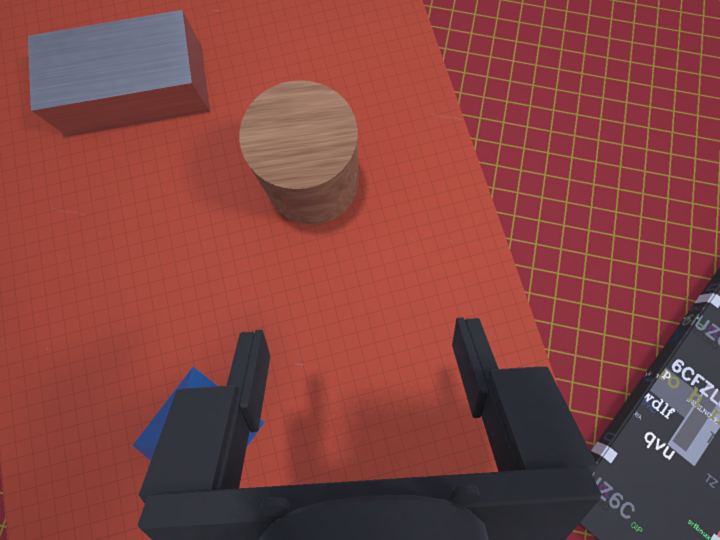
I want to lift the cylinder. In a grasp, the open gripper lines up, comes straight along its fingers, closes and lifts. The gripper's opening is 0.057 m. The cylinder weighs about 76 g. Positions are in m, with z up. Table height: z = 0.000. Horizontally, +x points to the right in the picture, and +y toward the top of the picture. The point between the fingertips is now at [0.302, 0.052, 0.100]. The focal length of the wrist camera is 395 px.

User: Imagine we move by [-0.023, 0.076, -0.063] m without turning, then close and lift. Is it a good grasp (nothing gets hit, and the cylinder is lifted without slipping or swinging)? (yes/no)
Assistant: no

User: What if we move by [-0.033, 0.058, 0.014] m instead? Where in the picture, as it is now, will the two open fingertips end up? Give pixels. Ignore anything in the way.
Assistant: [152, 144] and [343, 134]

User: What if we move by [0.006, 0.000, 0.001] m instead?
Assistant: [286, 342] and [474, 331]
